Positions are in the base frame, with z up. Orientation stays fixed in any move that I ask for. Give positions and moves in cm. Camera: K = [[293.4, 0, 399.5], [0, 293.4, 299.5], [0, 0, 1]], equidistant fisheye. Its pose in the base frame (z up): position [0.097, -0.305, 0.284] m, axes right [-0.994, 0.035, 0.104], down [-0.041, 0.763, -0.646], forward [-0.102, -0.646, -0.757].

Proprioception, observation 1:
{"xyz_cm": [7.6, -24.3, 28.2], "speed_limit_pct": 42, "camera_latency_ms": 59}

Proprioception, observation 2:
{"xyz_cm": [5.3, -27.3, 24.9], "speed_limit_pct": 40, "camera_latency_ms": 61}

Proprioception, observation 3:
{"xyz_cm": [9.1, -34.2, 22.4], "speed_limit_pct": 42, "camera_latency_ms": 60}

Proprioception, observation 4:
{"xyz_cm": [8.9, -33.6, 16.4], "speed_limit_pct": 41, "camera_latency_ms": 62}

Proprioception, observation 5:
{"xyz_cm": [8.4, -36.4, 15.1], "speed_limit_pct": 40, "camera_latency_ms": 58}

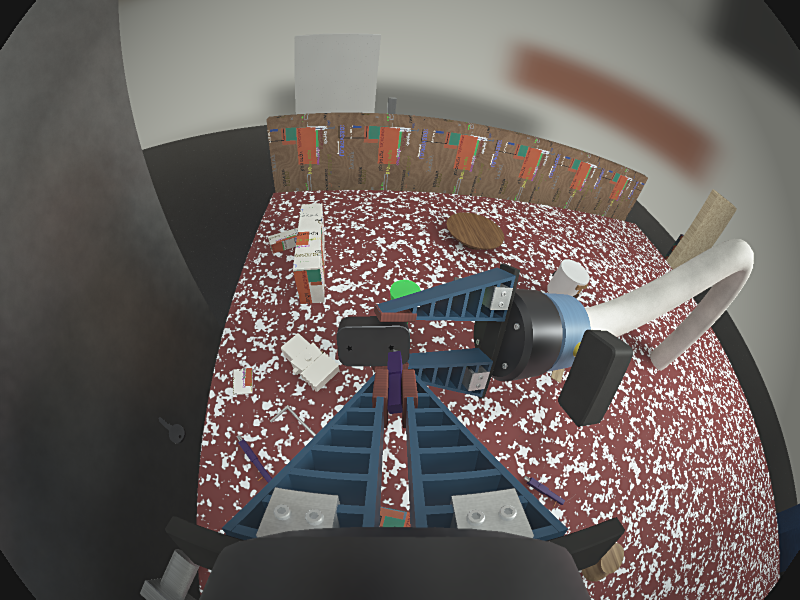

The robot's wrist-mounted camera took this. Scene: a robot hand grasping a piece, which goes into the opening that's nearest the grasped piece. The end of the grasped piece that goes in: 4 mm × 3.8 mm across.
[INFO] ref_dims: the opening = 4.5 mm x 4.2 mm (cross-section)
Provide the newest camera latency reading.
58 ms
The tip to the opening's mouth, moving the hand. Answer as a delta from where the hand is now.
[0.2, -0.9, -1.0]
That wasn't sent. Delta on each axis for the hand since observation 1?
[0.8, -12.1, -13.1]
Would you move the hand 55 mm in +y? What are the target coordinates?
[8.4, -30.9, 15.1]
